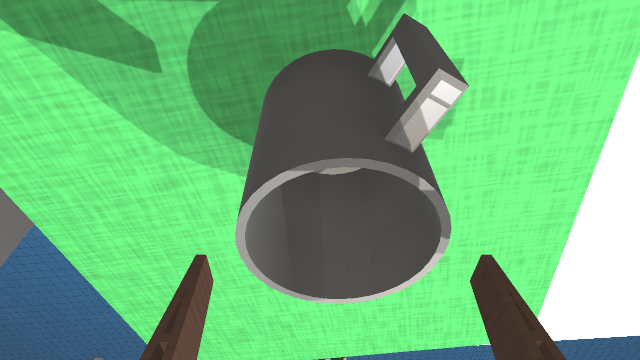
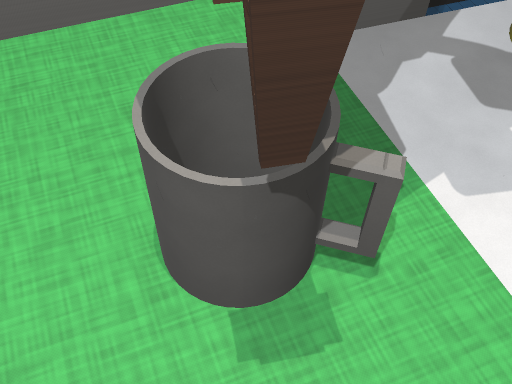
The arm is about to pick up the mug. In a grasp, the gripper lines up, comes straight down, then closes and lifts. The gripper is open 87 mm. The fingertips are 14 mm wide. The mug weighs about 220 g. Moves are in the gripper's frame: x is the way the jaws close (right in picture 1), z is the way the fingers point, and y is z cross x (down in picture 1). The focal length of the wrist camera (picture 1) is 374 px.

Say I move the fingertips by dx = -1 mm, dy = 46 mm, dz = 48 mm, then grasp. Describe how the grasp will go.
It slips out as the fingers close.

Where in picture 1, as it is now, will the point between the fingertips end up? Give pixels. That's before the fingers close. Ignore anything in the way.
(330, 247)

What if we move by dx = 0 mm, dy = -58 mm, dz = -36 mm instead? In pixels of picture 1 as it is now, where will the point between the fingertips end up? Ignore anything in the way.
(377, 225)

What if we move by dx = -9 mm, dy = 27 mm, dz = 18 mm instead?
(315, 274)
